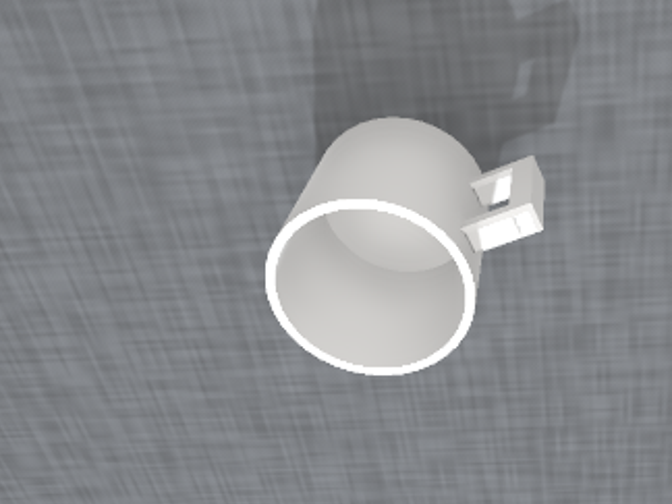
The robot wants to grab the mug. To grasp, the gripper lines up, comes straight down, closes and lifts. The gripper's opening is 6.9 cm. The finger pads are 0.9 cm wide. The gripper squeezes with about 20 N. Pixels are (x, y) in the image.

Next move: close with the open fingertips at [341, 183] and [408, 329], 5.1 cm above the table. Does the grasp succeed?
No
